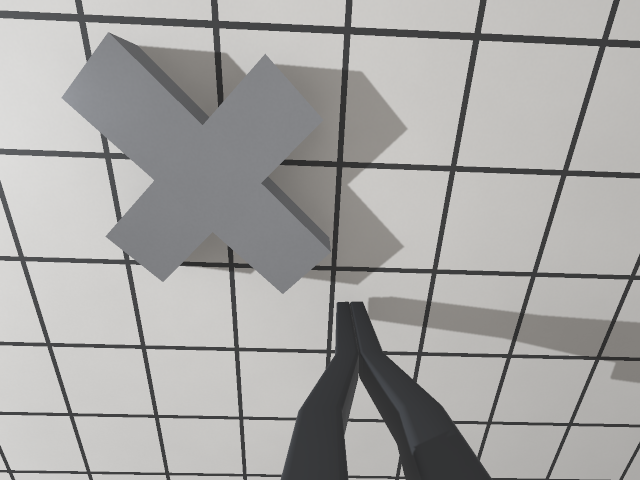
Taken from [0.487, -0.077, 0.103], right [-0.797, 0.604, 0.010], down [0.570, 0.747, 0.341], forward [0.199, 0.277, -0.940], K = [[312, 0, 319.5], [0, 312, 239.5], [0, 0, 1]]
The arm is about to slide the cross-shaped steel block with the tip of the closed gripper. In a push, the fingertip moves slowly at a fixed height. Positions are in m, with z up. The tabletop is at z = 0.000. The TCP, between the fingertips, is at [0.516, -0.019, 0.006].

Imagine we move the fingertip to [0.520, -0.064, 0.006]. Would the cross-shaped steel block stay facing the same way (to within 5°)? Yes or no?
Yes
